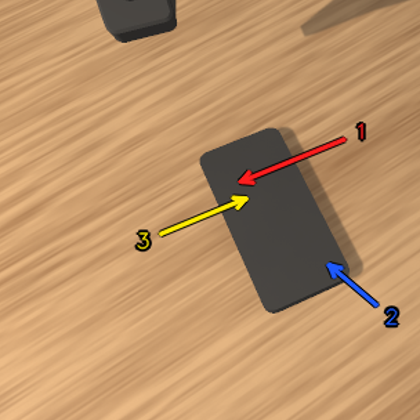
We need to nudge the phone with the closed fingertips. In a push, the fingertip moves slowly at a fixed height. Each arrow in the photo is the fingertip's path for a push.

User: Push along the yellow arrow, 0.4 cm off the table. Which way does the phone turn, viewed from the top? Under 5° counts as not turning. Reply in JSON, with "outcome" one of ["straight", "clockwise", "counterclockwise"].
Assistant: {"outcome": "clockwise"}
